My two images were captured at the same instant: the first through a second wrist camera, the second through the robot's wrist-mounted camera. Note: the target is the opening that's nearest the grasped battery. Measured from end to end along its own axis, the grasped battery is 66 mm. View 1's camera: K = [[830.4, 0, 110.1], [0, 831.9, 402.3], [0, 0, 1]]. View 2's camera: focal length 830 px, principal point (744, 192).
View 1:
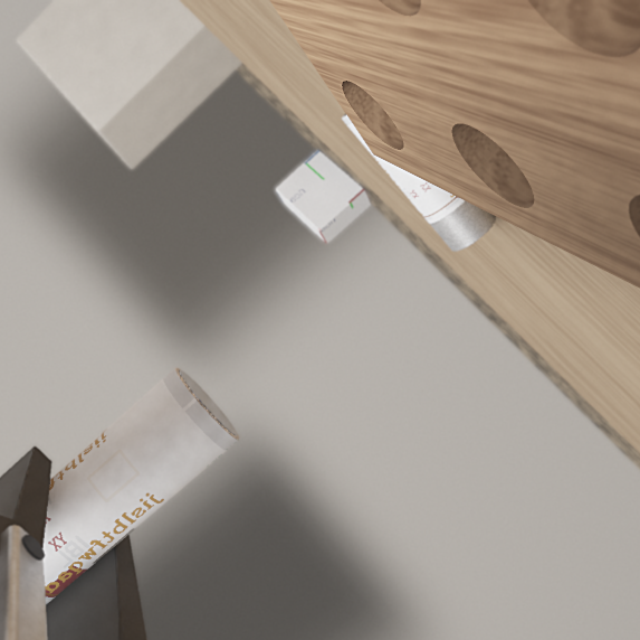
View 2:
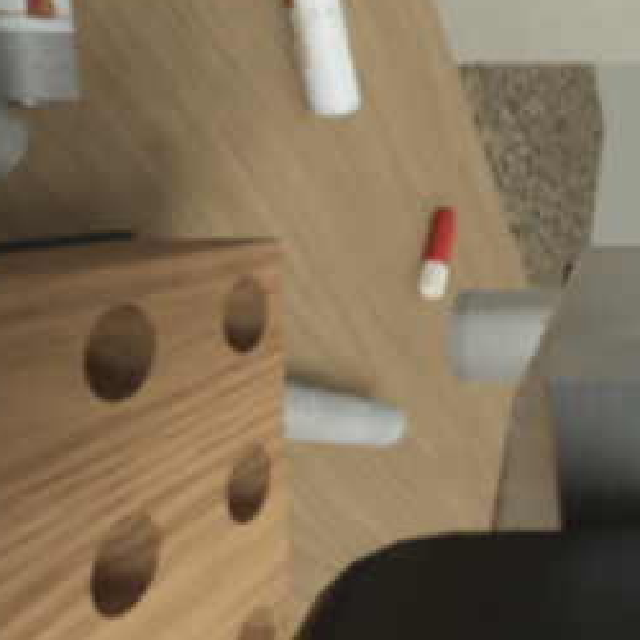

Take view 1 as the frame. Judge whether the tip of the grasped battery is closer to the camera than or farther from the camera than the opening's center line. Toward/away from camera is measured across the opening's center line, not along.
farther
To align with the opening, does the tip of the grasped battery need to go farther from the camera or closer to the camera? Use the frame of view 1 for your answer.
closer
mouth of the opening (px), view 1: (491, 166)
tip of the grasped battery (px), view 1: (208, 402)
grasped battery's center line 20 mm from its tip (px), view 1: (131, 469)
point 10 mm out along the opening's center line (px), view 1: (444, 207)
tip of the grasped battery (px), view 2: (461, 335)
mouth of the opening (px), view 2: (121, 352)
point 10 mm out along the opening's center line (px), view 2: (175, 351)
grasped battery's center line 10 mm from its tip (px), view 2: (512, 335)
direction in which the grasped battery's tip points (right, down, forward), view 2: [-1.00, 0.01, -0.03]
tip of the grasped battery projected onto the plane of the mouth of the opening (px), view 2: (140, 338)
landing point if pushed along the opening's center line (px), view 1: (478, 165)
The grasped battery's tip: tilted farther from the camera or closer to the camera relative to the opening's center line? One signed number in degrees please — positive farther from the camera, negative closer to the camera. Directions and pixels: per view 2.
0
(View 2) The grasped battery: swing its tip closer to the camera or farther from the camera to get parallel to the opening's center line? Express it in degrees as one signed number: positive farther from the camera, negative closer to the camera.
0
